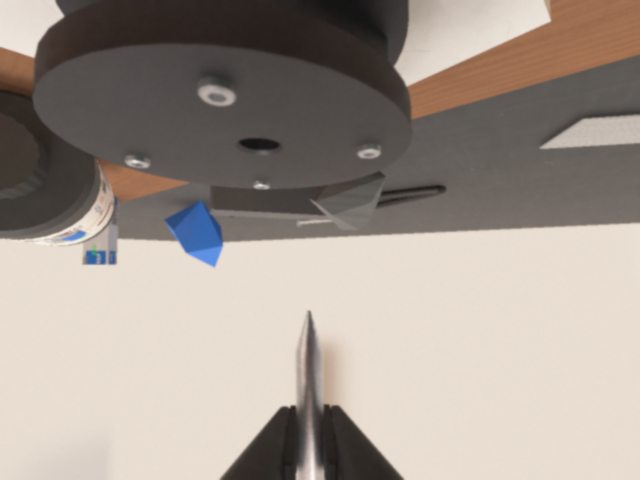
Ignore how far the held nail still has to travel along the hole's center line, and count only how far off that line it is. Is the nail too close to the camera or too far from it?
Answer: Too far
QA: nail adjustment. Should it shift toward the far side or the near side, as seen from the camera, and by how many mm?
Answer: Near side, 6 mm
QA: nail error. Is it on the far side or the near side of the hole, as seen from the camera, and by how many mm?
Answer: Far side, 6 mm
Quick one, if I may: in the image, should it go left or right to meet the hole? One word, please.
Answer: left
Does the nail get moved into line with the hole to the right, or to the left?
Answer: left
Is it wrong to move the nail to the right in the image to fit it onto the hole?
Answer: Yes
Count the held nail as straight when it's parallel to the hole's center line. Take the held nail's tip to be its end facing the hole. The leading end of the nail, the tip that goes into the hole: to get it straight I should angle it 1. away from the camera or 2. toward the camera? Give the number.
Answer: 1
